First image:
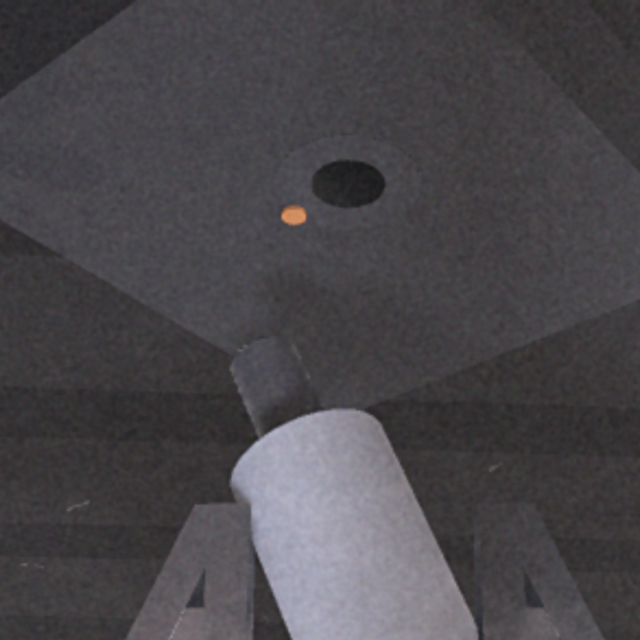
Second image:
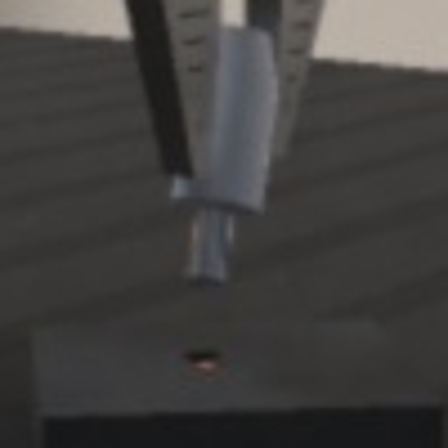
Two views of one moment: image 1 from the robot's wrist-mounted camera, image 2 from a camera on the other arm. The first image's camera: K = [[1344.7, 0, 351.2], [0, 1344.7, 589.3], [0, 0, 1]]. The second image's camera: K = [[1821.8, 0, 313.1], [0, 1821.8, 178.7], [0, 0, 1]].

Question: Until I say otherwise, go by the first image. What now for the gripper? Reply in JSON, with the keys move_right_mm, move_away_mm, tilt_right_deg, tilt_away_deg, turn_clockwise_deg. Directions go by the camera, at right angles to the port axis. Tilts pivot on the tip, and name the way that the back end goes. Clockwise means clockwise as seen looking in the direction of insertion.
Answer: {"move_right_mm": 6.8, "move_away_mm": -5.1, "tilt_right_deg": -21, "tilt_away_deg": 6, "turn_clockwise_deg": 0}
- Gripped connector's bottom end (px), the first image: (260, 352)
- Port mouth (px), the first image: (348, 184)
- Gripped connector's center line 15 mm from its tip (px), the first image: (326, 503)
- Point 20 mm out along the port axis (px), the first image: (347, 404)
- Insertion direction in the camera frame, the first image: [0.00, -0.93, 0.37]
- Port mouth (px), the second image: (201, 356)
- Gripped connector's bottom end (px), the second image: (205, 285)
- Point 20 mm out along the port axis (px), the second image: (203, 219)
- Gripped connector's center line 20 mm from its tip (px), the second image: (225, 143)
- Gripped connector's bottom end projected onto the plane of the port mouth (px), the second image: (203, 373)
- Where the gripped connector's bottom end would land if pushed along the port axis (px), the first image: (264, 221)
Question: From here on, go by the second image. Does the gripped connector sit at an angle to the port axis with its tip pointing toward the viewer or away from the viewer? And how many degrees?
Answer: 21° toward
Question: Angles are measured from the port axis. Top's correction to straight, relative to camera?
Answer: 21° toward the camera.
